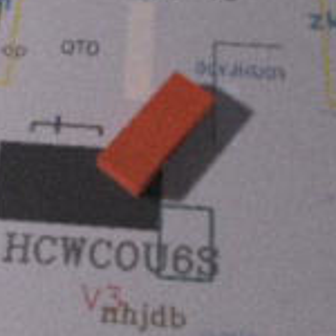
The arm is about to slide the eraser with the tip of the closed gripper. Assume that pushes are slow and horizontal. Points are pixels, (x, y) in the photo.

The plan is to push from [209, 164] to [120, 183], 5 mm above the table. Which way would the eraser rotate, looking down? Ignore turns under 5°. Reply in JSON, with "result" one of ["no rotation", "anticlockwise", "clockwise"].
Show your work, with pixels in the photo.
In the photo, it goes mostly left.
The center of mass is at [156, 132].
The push's line passes below the center of mass.
Pushing left, below the center of mass, turns it clockwise.
Answer: {"result": "clockwise"}
